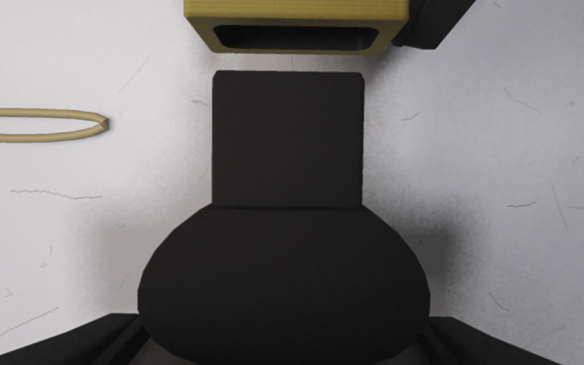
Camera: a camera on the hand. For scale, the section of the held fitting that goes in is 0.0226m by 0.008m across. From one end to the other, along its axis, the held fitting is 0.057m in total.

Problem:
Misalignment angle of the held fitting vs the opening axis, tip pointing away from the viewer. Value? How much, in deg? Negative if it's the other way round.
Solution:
-1

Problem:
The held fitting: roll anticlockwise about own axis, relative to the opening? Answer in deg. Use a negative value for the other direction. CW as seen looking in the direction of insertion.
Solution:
0

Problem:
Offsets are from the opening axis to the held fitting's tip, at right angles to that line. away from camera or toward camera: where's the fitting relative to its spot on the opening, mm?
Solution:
toward camera, 2.1 mm

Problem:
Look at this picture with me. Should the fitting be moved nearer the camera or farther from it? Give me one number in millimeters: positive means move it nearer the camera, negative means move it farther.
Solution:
-2.1 mm
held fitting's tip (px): (289, 76)
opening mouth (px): (296, 39)
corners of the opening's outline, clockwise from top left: (209, 24), (383, 27), (367, 50), (224, 48)
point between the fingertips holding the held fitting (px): (281, 353)
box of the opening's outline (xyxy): [209, 24, 383, 50]
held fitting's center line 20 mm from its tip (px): (287, 204)
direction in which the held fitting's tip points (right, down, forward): [0.01, -1.00, -0.04]
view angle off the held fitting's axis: 77°
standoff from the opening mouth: 6.6 mm
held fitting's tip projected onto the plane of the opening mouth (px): (289, 34)
